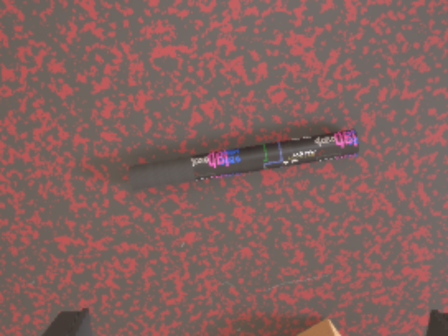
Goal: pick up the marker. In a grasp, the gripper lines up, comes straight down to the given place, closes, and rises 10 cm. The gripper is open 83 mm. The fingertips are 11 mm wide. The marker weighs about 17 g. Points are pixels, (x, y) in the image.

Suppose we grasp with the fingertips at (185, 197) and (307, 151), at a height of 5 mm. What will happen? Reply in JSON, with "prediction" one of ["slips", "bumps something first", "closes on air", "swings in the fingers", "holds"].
{"prediction": "bumps something first"}
